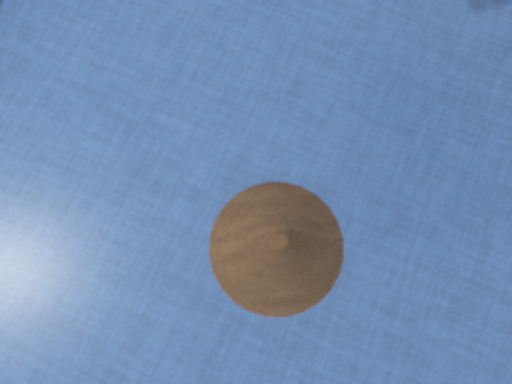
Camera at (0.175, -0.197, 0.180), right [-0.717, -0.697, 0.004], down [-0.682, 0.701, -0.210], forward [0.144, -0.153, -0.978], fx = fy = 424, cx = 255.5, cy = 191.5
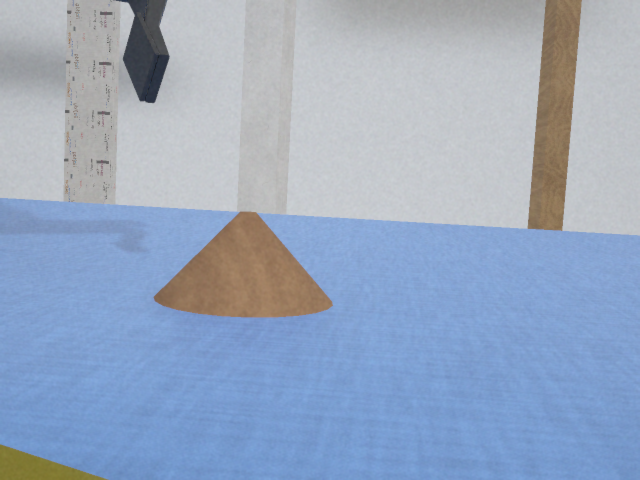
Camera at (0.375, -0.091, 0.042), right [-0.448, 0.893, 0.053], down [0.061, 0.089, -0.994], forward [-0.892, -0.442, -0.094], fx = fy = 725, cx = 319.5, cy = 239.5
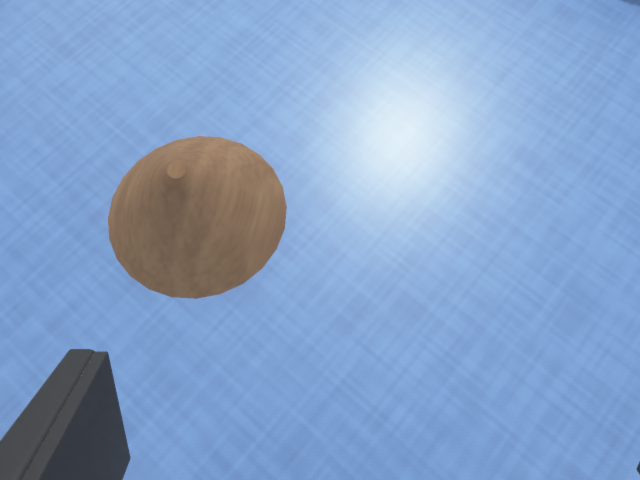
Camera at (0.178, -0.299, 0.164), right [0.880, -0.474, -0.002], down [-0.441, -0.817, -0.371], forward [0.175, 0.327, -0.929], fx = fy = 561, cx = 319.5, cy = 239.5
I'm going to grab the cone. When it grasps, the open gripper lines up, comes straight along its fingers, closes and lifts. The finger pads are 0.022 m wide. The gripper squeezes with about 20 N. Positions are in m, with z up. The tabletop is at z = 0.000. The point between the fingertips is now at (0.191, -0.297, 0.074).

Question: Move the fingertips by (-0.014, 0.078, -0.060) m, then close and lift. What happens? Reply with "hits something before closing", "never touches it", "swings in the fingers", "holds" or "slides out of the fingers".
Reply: slides out of the fingers

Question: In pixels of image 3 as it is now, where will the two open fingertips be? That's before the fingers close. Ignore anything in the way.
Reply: (48, 206) and (326, 211)

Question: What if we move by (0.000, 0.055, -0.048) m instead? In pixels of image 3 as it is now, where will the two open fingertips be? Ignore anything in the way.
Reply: (107, 235) and (416, 241)
